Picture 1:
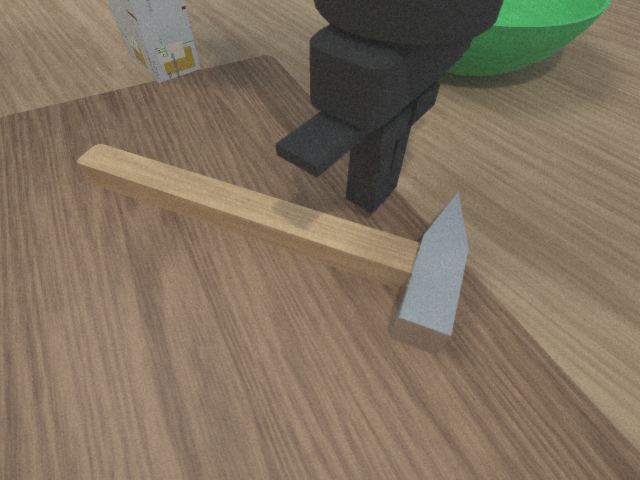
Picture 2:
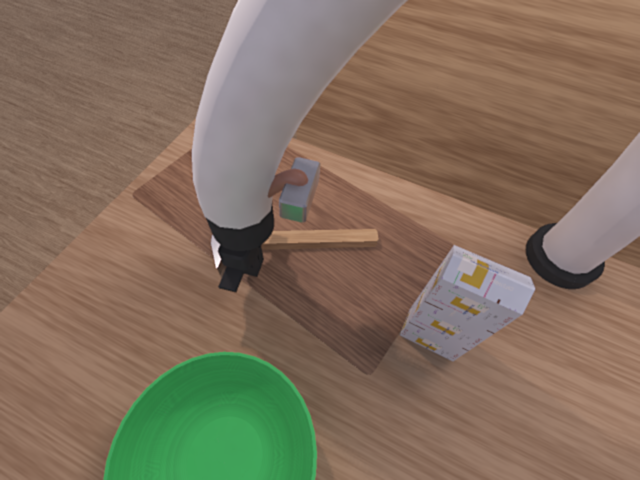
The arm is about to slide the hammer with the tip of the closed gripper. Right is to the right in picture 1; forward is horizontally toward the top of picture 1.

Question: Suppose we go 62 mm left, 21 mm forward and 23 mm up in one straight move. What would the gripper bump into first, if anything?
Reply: Nothing
